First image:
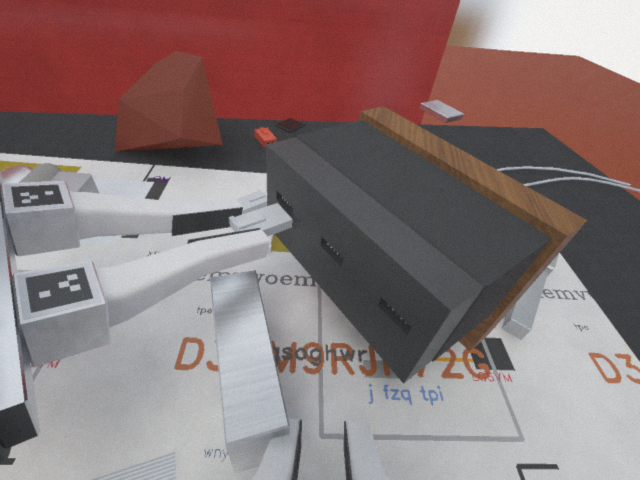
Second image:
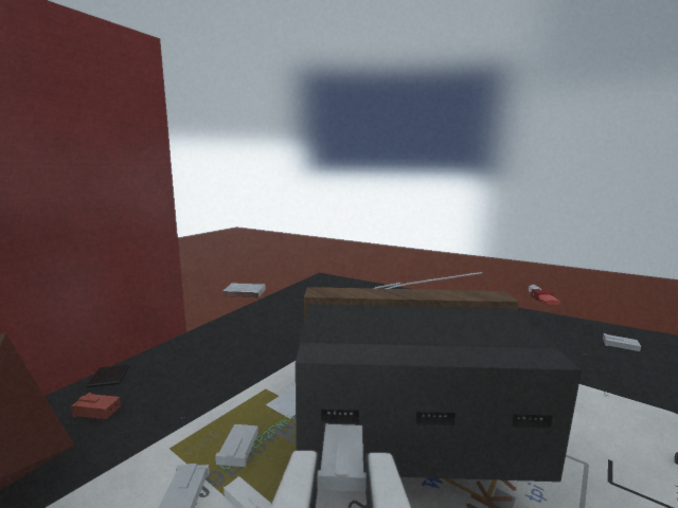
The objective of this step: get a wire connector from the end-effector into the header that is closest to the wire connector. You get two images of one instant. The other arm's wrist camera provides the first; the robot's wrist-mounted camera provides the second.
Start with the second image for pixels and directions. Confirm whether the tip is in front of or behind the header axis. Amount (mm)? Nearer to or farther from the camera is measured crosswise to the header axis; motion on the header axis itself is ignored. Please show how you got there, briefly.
The second image: tip at (343, 429), header at (339, 416)
The first image: tip at (285, 214), header at (284, 203)
Let g be the gap along the axis, d the offset away from the second image's camera, and s the offset to the right in the second image
s ≈ 1.5 mm
In the second image it looks 4.4 mm out along the axis: 0.61 g + 0.8 d - 0.01 s = 4.4
In the first image it looks 1.4 mm out along the axis: 0.9 g + 0.29 d - 0.31 s = 1.4
Solving: g = 0.4 mm, d = 5.2 mm
Final answer: Behind, 5.2 mm

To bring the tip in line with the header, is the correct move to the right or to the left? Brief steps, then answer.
Tip at (343, 429), header at (339, 416)
Gap along the axis ≈ 0.4 mm
Pushed straight in, it lands at (343, 428)
Its miss has a component of 4.2 px to the right
Scale that way ≈ 2.77 px/mm
Offset = 4.2 / 2.77 = 1.5 mm
Final answer: Left

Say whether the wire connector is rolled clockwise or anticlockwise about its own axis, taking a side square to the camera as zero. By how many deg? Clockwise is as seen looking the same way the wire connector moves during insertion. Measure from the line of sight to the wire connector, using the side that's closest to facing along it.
Anticlockwise, 1°
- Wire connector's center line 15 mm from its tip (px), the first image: (254, 225)
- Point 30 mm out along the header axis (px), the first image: (220, 226)
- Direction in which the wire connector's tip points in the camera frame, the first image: [0.81, -0.34, 0.47]
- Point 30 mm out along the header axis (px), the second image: (337, 487)
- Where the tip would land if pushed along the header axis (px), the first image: (286, 214)

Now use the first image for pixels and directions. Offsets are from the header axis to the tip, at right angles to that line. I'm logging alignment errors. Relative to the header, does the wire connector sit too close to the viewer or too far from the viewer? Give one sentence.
It sits too far from the viewer.

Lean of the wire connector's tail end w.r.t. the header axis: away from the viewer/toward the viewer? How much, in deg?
Away, 1°

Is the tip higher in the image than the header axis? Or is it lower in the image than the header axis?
Lower

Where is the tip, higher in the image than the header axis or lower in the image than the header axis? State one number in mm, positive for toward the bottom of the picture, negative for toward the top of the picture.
4.8
